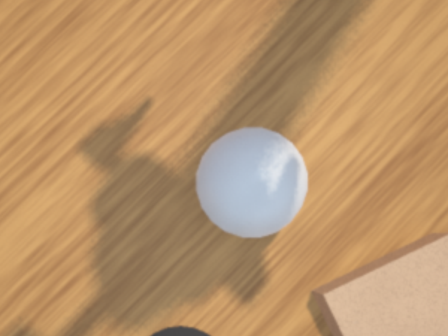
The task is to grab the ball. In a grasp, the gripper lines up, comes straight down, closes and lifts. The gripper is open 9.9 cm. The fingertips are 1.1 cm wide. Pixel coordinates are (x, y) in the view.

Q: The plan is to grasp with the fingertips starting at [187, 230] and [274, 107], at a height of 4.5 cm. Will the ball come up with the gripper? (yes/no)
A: yes
